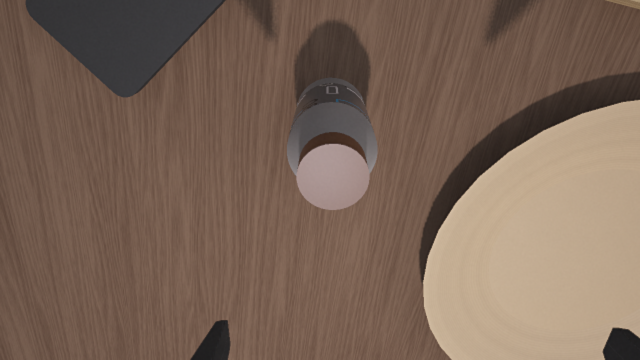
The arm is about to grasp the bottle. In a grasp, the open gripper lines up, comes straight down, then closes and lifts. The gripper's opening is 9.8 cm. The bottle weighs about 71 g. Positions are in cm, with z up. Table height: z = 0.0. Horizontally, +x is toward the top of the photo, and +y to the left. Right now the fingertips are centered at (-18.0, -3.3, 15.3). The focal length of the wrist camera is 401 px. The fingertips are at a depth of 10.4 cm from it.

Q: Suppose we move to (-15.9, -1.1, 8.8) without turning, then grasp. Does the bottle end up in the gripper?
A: Yes.

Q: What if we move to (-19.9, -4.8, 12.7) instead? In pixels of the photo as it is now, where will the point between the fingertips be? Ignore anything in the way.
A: (440, 316)

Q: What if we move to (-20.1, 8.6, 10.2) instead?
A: (88, 269)

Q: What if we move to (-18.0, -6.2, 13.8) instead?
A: (506, 296)

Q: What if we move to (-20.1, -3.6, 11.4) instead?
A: (398, 294)

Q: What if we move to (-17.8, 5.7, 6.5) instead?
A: (182, 179)
